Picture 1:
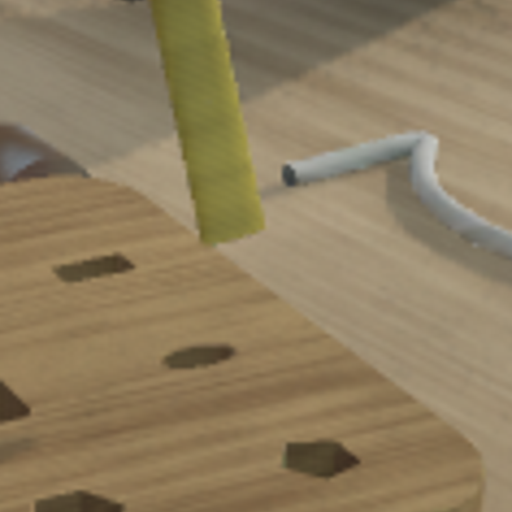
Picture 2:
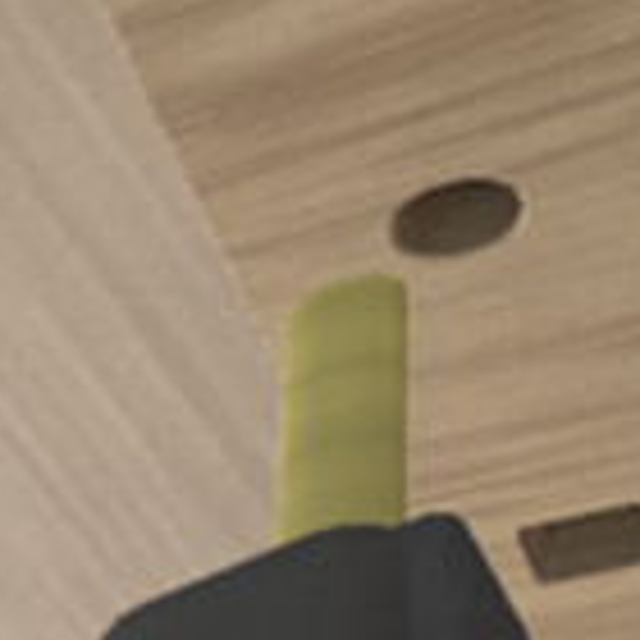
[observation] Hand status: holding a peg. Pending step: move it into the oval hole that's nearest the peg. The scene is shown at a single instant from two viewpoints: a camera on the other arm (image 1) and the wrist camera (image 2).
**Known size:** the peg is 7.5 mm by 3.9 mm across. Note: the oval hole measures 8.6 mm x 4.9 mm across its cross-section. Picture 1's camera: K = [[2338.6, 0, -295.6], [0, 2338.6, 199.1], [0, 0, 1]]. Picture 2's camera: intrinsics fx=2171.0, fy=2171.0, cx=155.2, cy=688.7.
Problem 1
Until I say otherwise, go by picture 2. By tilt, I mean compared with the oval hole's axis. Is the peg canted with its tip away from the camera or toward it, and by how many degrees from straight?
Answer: Tip toward the camera, 9°

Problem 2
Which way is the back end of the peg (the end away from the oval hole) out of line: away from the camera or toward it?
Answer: Away from the camera

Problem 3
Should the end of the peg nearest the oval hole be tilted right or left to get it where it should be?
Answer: right

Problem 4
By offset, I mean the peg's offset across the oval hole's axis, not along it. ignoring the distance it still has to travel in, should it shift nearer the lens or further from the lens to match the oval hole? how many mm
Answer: further from the lens, 1.0 mm

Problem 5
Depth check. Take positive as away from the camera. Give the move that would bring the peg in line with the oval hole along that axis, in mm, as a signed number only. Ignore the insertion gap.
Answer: +1.0

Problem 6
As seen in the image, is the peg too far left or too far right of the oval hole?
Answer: Too far left

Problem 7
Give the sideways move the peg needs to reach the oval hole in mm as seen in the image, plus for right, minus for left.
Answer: +4.3 mm
